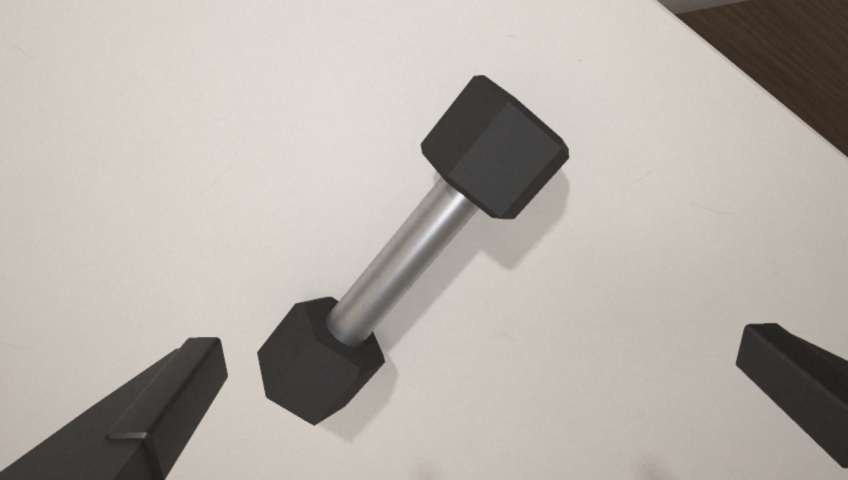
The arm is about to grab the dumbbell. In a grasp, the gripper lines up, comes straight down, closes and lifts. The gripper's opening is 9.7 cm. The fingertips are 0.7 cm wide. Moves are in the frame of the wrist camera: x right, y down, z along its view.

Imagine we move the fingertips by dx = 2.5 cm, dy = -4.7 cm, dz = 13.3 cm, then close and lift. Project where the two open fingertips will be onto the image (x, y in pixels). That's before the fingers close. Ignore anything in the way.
(396, 187) and (603, 182)

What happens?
It slips out of the fingers as they lift.
